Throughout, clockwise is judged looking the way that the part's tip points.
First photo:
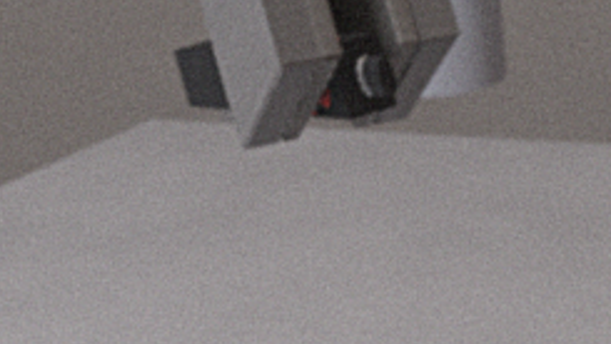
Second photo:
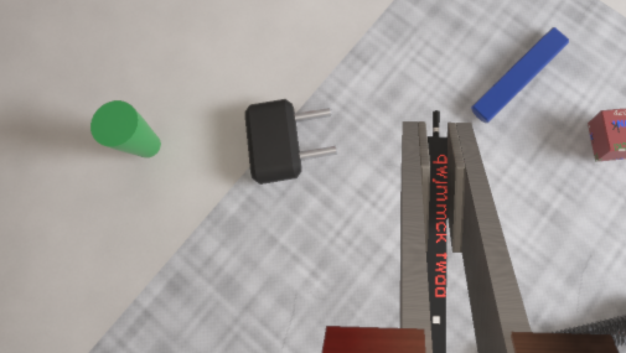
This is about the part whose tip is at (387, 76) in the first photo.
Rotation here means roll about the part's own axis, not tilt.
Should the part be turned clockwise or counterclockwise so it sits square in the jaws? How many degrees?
6° counterclockwise

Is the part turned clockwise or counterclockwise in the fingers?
Clockwise
